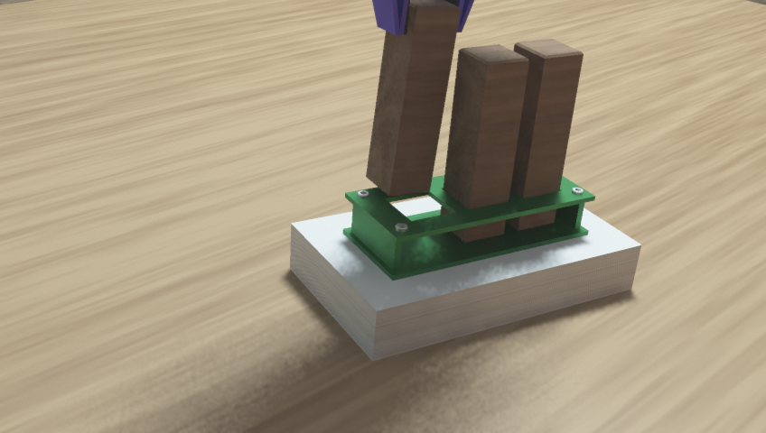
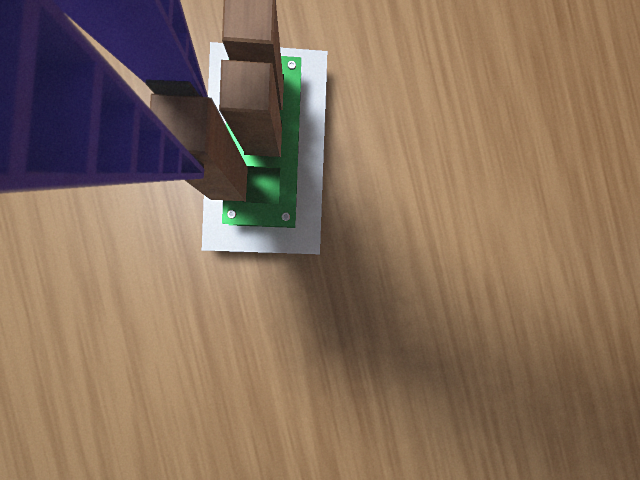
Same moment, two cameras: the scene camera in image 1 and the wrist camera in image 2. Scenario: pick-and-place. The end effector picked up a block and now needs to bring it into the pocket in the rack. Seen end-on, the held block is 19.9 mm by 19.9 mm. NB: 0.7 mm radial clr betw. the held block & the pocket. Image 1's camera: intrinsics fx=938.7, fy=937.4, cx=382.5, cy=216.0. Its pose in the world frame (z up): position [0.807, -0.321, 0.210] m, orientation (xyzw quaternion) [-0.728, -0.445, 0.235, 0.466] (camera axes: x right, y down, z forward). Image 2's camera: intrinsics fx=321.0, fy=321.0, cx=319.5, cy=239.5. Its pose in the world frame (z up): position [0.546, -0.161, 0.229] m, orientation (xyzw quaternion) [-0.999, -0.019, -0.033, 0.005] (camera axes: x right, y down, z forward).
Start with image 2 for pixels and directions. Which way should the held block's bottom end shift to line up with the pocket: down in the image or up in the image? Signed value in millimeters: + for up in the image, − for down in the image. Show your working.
Lower end at [229, 183], pocket at [261, 184]
Gap along the axis ≈ 0.8 mm
Pushed straight in, it lands at [229, 184]
Its miss has a component of 0.5 px up in the image
Scale that way ≈ 1.73 px/mm
Offset = 0.5 / 1.73 = 0.3 mm
So: -0.3
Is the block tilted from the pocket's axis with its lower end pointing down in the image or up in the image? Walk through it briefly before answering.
Lower end at [229, 183]
50 mm back along its center line: [203, 153]
If it were straight, that would be at [203, 161]
The difference has a component of 8.5 px up in the image
At about 2.39 px/mm, that's 8.5 / 2.39 = 3.6 mm
Its rear end leans asin(3.6 / 50) = 4° that way, so its lower end points down in the image
So: Down
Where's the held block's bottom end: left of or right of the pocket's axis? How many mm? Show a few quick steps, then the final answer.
Lower end at [229, 183], pocket at [261, 184]
Gap along the axis ≈ 0.8 mm
Pushed straight in, it lands at [229, 184]
Its miss has a component of 31.6 px left
Scale that way ≈ 1.76 px/mm
Offset = 31.6 / 1.76 = 18.0 mm
So: Left, 18.0 mm
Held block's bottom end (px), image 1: [397, 185]
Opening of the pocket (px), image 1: [420, 205]
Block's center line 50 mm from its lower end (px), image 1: [414, 71]
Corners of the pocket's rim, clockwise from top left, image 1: [384, 198], [428, 190], [456, 211], [411, 220]
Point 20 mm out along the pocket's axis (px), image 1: [424, 160]
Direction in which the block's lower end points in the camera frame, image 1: [-0.13, 0.90, 0.42]
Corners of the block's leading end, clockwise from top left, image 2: [214, 167], [246, 169], [244, 200], [212, 198]
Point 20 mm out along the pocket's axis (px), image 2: [256, 177]
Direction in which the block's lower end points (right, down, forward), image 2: [-0.07, 0.08, 0.99]
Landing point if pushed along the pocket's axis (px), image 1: [397, 187]
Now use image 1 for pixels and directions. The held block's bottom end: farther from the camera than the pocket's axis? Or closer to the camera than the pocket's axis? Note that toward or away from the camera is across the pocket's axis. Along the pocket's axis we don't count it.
Farther
